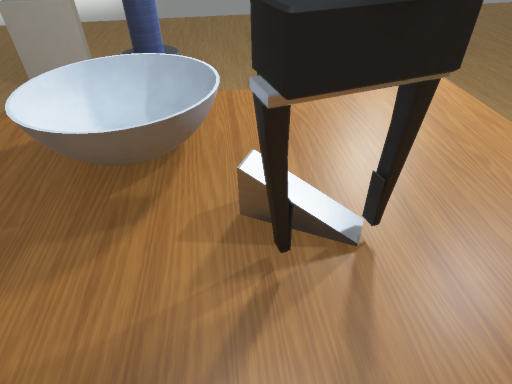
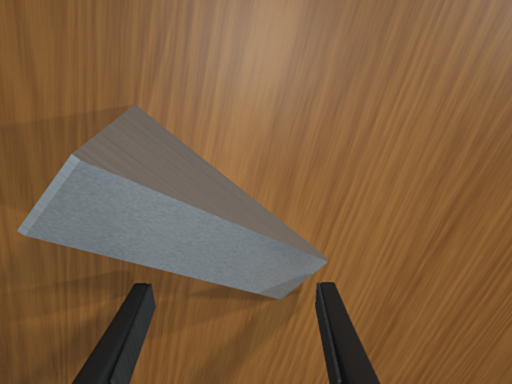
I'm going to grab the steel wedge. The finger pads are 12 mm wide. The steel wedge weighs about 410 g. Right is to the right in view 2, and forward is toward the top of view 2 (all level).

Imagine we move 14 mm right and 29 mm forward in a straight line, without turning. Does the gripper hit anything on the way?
Yes
